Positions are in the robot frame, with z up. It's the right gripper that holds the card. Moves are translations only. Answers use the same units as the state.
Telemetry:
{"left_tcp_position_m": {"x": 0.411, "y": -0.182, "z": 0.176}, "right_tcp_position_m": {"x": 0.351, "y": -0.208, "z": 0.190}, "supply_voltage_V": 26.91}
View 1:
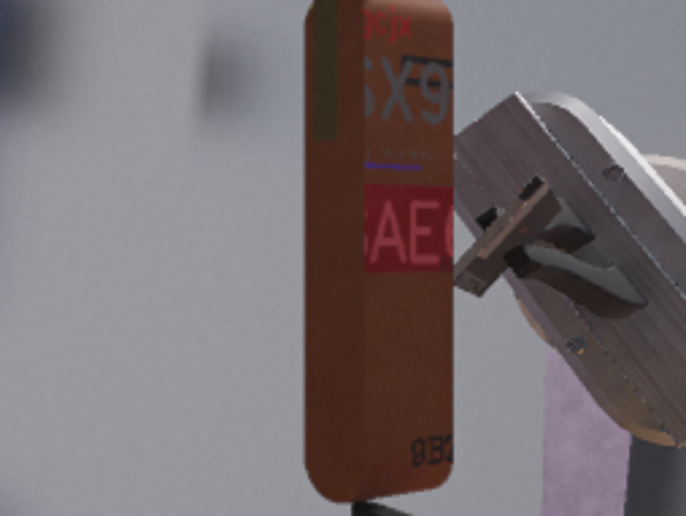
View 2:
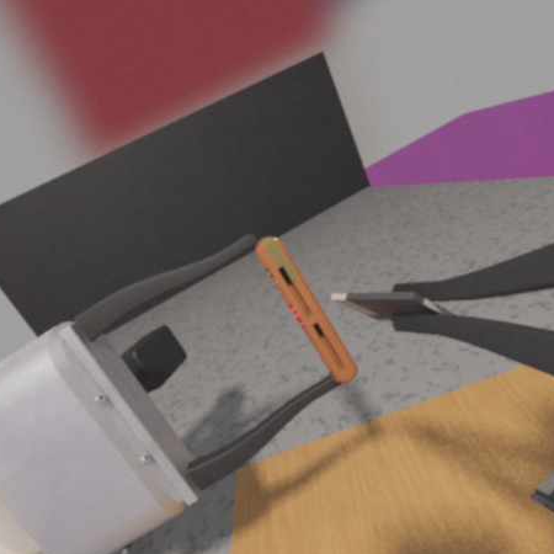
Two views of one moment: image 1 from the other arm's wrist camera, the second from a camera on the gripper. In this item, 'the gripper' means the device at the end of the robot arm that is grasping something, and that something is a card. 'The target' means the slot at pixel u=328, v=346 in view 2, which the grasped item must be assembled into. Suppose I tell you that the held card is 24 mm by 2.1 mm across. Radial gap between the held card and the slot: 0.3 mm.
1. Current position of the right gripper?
{"x": 0.351, "y": -0.208, "z": 0.190}
